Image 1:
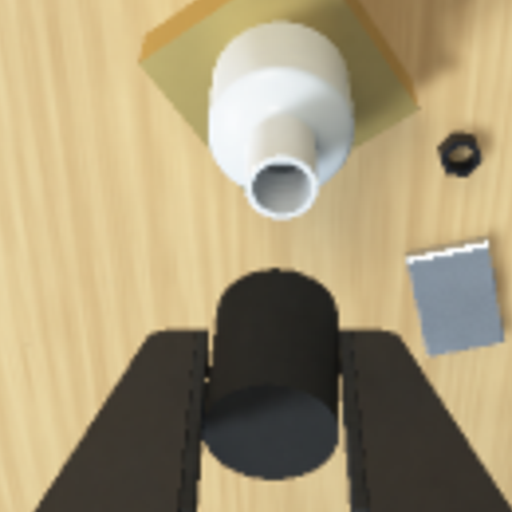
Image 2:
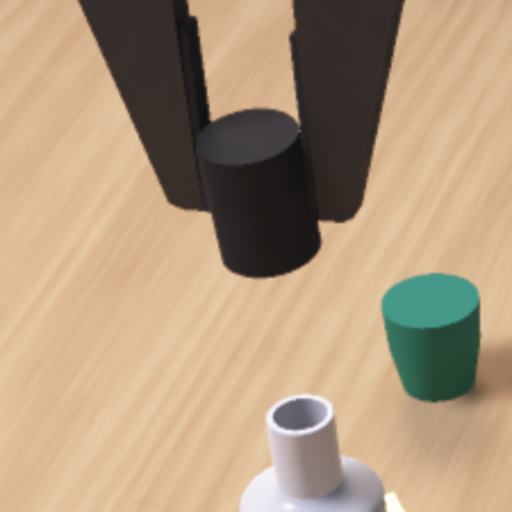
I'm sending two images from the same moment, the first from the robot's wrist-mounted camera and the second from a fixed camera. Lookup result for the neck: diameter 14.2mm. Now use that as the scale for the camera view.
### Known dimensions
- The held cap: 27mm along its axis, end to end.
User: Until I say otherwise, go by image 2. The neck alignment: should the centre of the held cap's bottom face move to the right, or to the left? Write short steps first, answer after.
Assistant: Leading end at (271, 249), neck at (300, 414)
Gap along the axis ≈ 40.6 mm
Pushed straight on, it lands at (295, 413)
Its miss has a component of 4.2 px to the left
Scale that way ≈ 4.86 px/mm
Offset = 4.2 / 4.86 = 0.9 mm
=> Right

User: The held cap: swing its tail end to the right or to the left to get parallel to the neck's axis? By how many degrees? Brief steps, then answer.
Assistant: Leading end at (271, 249)
20 mm back along its center line: (253, 166)
If it were straight, that would be at (259, 164)
The difference has a component of 5.8 px to the left
At about 5.14 px/mm, that's 5.8 / 5.14 = 1.1 mm
Its tail end leans asin(1.1 / 20) = 3° that way, so its leading end points to the right
=> Right, 3°

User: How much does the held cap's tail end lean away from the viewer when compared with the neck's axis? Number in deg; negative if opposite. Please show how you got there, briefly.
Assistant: If it were straight, the held cap would be seen about 58° from end-on
It's seen about 57° from end-on
Its tail end leans 58 - 57 = 1° toward the viewer, so its leading end points away from the viewer
=> -1
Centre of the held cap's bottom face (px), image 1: (277, 315)
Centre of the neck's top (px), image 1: (281, 188)
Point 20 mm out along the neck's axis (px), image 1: (282, 246)
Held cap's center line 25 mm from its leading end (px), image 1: (271, 424)
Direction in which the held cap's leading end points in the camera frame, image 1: [0.04, -0.66, 0.75]
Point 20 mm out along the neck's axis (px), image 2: (288, 334)
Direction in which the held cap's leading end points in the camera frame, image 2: [0.10, 0.82, 0.57]
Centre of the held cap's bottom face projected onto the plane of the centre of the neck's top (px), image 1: (277, 188)
